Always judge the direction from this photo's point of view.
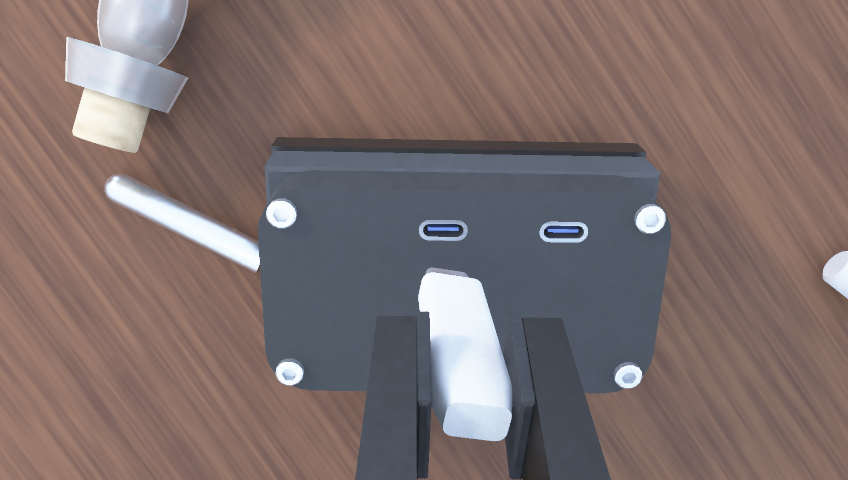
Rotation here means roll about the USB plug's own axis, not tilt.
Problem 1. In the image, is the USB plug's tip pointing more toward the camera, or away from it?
away

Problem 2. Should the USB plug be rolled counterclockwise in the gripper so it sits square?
yes
